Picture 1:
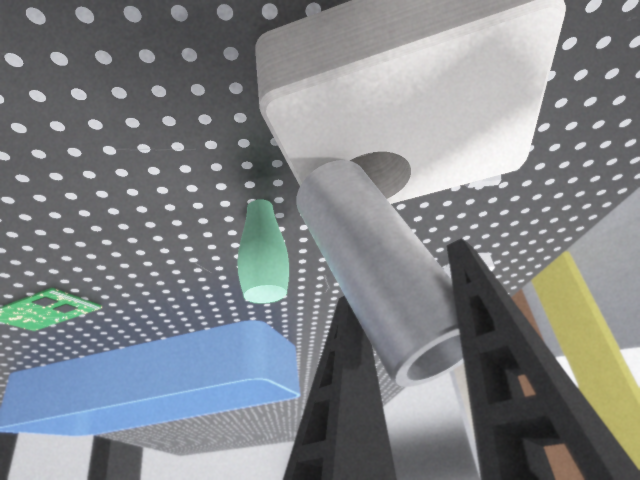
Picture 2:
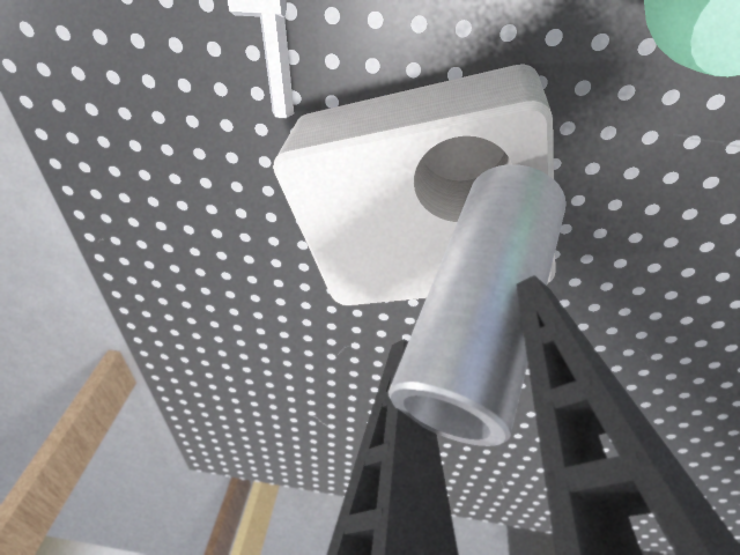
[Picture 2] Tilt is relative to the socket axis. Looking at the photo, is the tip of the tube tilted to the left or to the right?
To the right.
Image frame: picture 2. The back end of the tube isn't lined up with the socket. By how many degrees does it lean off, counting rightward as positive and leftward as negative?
-17°
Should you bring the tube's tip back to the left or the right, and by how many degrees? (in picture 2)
The left, 17°
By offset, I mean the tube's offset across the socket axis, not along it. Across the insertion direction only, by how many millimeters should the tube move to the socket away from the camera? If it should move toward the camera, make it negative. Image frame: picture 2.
-5.5 mm
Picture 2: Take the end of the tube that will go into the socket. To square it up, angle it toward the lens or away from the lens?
Away from the lens
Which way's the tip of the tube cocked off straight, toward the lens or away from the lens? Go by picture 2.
Toward
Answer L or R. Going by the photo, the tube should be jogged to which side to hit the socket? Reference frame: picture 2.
L
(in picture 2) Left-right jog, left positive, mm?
14.2 mm
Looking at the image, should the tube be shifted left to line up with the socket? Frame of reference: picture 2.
Yes
